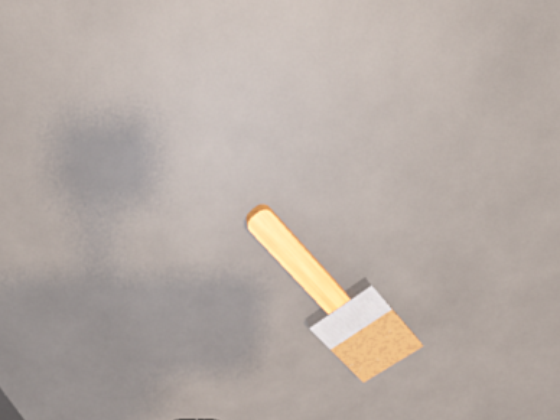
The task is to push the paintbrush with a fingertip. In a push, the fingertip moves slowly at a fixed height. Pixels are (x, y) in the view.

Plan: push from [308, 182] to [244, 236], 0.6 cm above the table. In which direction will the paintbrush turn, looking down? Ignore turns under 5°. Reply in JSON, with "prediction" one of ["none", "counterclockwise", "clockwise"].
{"prediction": "counterclockwise"}
